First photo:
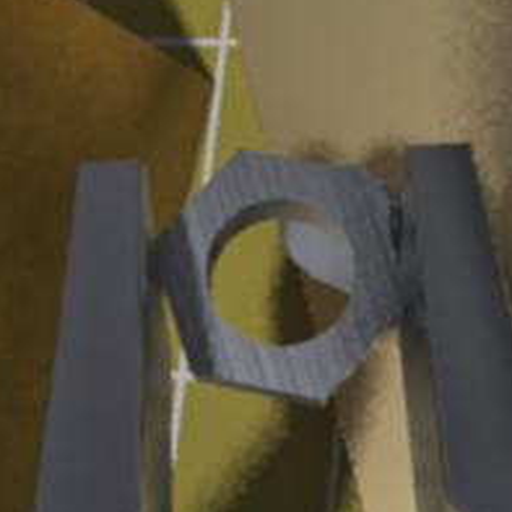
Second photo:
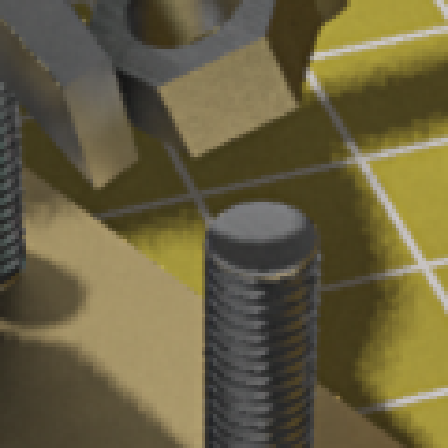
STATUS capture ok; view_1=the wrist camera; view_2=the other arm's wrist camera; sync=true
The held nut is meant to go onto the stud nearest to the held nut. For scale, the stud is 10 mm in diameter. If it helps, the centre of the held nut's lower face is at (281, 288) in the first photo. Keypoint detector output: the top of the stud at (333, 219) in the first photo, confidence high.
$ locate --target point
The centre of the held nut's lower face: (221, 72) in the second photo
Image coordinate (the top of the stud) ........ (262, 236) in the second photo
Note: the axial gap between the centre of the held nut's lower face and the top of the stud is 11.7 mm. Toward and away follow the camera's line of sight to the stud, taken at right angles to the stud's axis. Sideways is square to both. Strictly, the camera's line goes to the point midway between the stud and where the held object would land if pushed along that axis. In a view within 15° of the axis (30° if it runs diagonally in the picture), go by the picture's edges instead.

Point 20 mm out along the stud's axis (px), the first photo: (234, 168)
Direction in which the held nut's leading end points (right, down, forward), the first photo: [0.02, 0.20, 0.98]
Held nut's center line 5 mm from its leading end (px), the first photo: (280, 278)
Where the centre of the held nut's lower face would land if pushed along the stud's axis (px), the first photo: (336, 309)
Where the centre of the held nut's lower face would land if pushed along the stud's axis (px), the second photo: (220, 187)
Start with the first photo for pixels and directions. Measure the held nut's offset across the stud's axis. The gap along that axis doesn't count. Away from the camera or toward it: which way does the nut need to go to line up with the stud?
away
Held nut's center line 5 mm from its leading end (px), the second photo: (200, 29)
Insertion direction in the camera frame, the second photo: [0.01, 0.64, 0.77]
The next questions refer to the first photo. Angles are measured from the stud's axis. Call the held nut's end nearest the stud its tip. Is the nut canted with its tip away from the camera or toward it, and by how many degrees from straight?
Tip away from the camera, 20°
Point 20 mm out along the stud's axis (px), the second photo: (266, 35)
